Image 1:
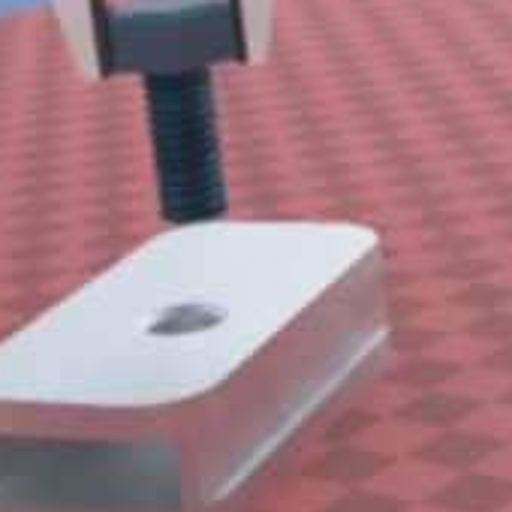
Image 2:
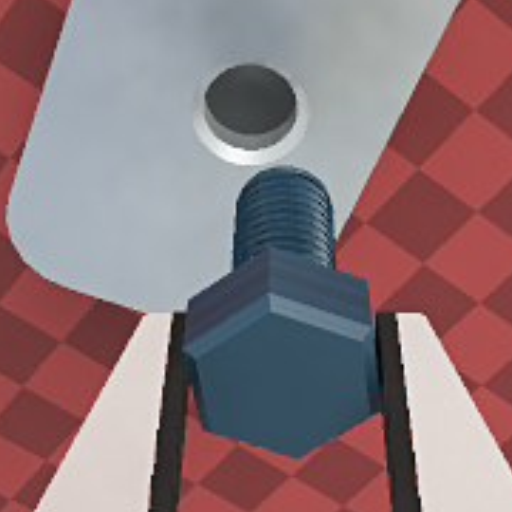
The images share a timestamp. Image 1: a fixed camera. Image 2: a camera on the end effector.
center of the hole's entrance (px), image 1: [183, 318]
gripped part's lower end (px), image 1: [195, 214]
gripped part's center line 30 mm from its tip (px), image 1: [170, 32]
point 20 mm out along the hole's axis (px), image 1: [167, 203]
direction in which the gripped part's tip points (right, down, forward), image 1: [0.09, 0.94, 0.32]
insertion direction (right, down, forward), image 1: [0.09, 0.94, 0.32]
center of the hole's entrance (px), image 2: [250, 113]
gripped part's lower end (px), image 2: [284, 206]
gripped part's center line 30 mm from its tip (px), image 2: [284, 357]
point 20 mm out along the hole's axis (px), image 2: [246, 189]
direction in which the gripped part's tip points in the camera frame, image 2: [0.00, -0.60, 0.80]
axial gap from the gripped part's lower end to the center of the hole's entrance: 18.6 mm
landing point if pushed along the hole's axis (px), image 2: [284, 135]
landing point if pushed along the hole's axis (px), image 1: [209, 322]
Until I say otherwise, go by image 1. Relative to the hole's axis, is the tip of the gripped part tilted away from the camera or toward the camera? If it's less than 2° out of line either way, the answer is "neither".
neither
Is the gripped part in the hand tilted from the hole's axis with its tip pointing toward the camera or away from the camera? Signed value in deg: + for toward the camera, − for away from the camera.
0
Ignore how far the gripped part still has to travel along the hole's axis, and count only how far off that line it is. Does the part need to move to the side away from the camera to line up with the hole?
Yes
